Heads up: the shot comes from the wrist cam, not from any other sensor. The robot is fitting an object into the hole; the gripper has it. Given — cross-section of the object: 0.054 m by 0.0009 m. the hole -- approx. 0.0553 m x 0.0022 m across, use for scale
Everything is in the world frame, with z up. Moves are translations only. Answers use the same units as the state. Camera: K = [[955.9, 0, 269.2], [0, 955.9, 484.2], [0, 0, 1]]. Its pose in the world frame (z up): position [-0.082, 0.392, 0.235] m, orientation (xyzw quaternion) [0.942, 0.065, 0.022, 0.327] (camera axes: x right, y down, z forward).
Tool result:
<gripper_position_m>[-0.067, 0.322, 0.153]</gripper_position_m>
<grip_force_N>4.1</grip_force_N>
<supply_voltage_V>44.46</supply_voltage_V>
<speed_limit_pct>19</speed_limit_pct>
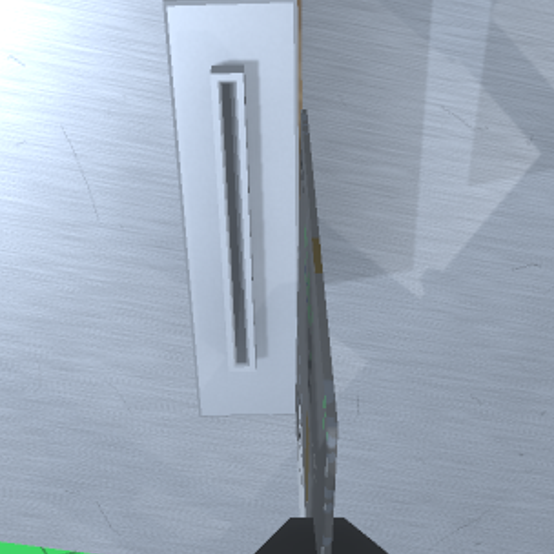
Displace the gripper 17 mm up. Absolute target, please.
[-0.067, 0.322, 0.170]
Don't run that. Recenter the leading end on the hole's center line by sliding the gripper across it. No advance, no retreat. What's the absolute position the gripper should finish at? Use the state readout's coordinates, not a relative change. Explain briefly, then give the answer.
Now at [-0.067, 0.322, 0.153]
Move by [-0.011, -0.004, 0.000]
x: -0.067 - 0.011 = -0.078
y: 0.322 - 0.004 = 0.318
z: 0.153 + 0.000 = 0.153
So: [-0.078, 0.318, 0.153]
